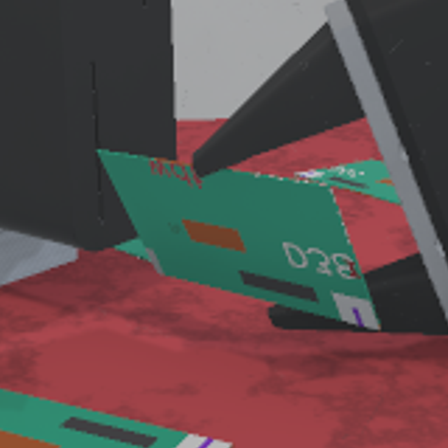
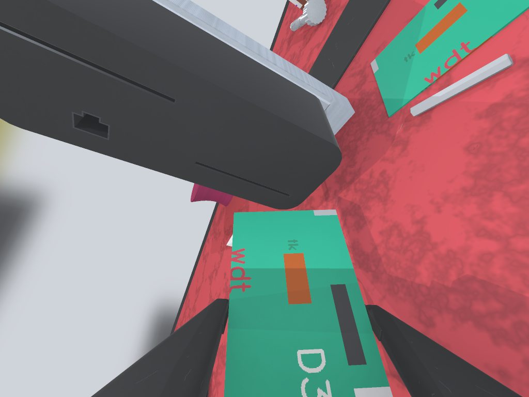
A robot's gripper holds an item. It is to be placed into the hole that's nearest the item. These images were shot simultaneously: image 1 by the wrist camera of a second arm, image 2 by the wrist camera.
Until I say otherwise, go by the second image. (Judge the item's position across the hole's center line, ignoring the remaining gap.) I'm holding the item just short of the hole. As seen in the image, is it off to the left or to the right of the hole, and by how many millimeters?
To the right, 19.2 mm
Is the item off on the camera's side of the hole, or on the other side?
the other side
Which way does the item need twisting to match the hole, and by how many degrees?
Clockwise, 29°
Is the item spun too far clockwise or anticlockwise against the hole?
anticlockwise
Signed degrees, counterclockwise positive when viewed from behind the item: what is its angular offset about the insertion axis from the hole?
+29
